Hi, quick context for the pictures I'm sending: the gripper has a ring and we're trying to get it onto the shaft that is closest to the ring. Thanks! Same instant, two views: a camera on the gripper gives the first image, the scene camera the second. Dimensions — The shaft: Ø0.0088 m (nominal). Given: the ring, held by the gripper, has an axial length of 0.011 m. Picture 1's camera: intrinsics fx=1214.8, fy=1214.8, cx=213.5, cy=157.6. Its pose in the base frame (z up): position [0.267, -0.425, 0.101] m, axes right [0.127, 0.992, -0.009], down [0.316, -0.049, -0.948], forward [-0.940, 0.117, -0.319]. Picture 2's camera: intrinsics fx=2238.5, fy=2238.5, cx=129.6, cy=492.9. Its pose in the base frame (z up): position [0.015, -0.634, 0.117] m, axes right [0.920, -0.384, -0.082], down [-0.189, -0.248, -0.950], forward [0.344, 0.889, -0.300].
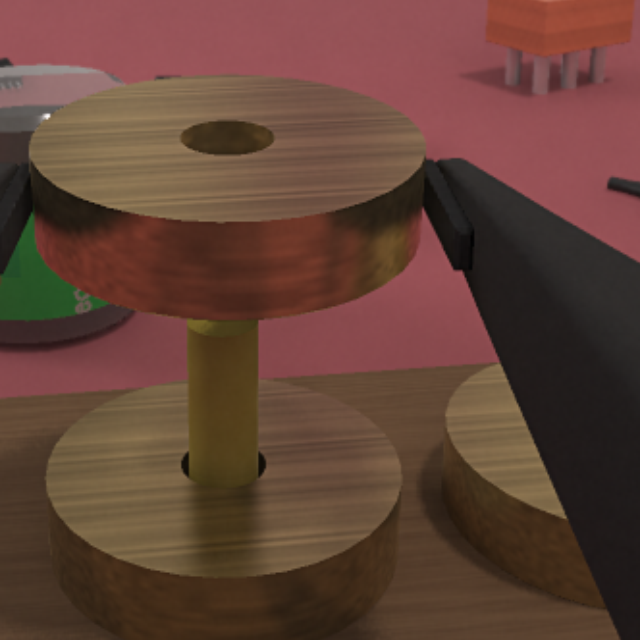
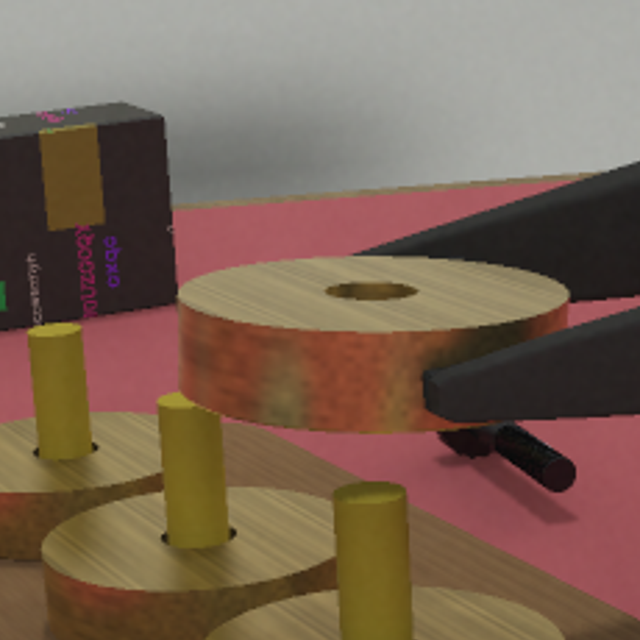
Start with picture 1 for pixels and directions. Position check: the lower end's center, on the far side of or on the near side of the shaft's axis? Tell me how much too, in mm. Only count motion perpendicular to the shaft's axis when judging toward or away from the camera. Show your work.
Picture 1: lower end at (227, 225), shaft at (222, 320)
Picture 2: lower end at (370, 385), shaft at (369, 492)
Let g be the gap along the axis, d the offset away from picture 1's camera, and s the offset to the right in picture 1
s ≈ 0.7 mm
In picture 1 it looks 11.1 mm out along the axis: 0.9 g + 0.44 d = 11.1
In picture 2 it looks 0.8 mm across the axis (right is positive): -0.94 d - 0.34 s = 0.8
Solving: g = 12.9 mm, d = -1.1 mm
So: near side, 1.1 mm
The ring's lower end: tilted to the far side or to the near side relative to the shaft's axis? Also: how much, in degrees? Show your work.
Lower end at (227, 225)
10 mm back along its center line: (227, 147)
If it were straight, that would be at (226, 145)
The difference has a component of 1.8 px to the near side
At about 2.69 px/mm, that's 1.8 / 2.69 = 0.7 mm
Its upper end leans asin(0.7 / 10) = 4° that way, so its lower end points to the far side
So: far side, 4°
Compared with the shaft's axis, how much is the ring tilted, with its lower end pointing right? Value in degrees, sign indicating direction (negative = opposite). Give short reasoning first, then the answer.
Lower end at (227, 225)
10 mm back along its center line: (227, 147)
If it were straight, that would be at (226, 145)
The difference has a component of 0.5 px right
At about 8.65 px/mm, that's 0.5 / 8.65 = 0.1 mm
Its upper end leans asin(0.1 / 10) = 1° that way, so its lower end points left
So: -1
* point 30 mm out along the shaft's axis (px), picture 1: (220, 84)
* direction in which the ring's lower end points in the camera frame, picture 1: [0.00, 0.92, 0.38]
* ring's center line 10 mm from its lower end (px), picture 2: (371, 301)
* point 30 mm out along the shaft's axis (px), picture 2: (356, 244)
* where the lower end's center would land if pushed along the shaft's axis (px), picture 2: (375, 489)
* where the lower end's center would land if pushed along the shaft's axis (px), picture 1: (227, 324)
